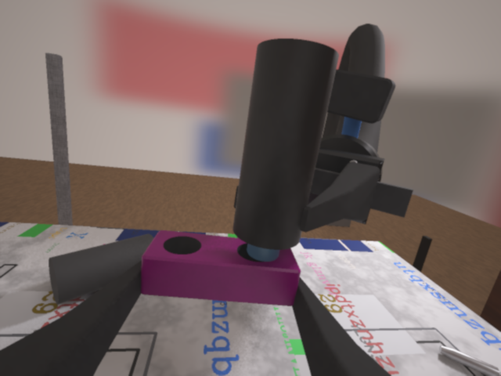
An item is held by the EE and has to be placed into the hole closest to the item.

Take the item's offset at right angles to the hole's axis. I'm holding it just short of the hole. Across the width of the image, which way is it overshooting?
To the right.
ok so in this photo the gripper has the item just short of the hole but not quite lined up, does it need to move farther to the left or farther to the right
farther to the left
